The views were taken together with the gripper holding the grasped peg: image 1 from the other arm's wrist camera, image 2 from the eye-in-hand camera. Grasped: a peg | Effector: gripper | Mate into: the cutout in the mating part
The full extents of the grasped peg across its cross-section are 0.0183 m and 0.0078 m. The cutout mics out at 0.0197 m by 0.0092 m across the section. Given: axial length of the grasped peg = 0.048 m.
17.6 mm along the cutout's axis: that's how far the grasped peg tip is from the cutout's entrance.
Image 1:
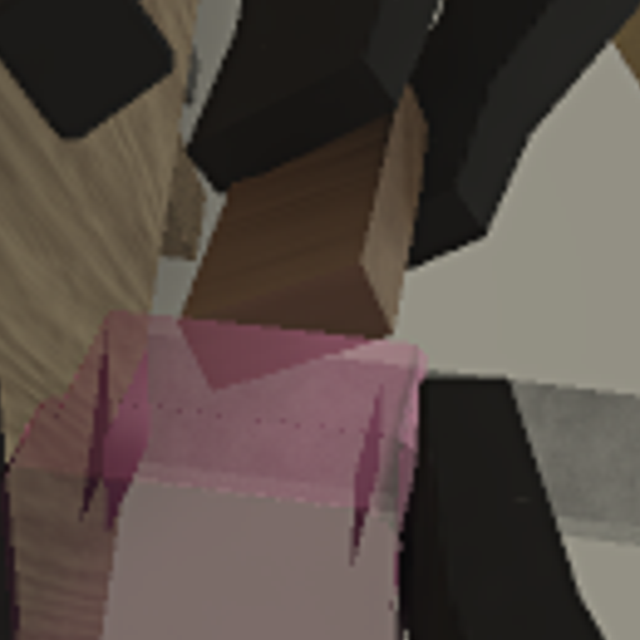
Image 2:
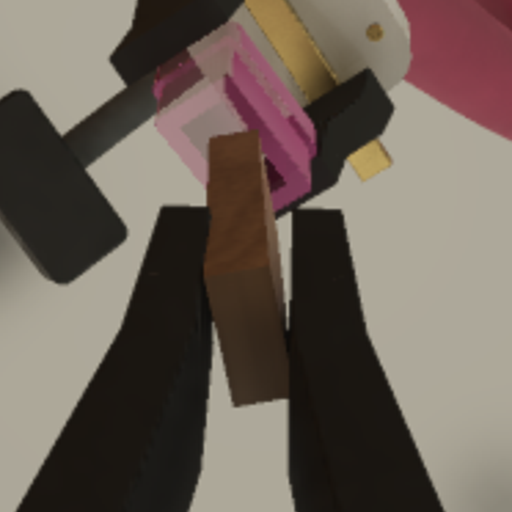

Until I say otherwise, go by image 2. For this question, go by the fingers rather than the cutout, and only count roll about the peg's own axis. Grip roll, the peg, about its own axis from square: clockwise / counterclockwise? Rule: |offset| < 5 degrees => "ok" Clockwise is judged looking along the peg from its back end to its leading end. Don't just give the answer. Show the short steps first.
Across its leading end, its midline runs from (219, 190) to (268, 182)
Square in the fingers, that would run from (219, 186) to (268, 186)
So it's rolled about 11° counterclockwise
So: Counterclockwise
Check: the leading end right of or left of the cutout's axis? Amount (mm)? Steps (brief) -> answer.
Leading end at (243, 186), cutout at (234, 156)
Gap along the axis ≈ 17.6 mm
Pushed straight in, it lands at (245, 138)
Its miss has a component of 10.3 px right
Scale that way ≈ 5.75 px/mm
Offset = 10.3 / 5.75 = 1.8 mm
So: 1.8 mm right
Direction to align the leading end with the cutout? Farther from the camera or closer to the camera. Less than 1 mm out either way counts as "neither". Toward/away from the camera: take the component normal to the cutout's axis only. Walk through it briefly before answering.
Image 2: leading end at (243, 186), cutout at (234, 156)
Image 1: leading end at (284, 328), cutout at (263, 407)
Let g be the gap along the axis, d the offset away from image 2's camera, and s the offset to the right in image 2
s ≈ 1.8 mm
In image 2 it looks 4.7 mm out along the axis: 0.45 g + 0.89 d - 0.01 s = 4.7
In image 1 it looks -0.7 mm across the axis (right is positive): 0.6 d + 0.8 s = -0.7
Solving: g = 17.5 mm, d = -3.6 mm
So: Farther
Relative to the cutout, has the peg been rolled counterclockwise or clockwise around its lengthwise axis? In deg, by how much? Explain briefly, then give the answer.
Across its leading end, its midline runs from (219, 190) to (268, 182)
Matched to the cutout, that would run from (223, 199) to (264, 173)
So it's rolled about 24° clockwise
So: 24 degrees clockwise
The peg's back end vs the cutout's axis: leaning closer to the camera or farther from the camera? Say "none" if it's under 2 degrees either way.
Closer
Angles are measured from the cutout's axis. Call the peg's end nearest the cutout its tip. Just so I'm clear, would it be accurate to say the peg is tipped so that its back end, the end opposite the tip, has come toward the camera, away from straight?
Yes
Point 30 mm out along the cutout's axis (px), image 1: (328, 230)
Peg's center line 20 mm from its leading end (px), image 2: (246, 239)
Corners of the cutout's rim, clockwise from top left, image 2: (179, 127), (223, 99), (287, 184), (245, 209)
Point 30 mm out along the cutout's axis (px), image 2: (230, 245)
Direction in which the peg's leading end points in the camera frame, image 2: [-0.05, -0.38, 0.93]
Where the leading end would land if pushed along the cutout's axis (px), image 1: (243, 439)
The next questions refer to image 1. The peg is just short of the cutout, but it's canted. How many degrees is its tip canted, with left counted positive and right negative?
-2°
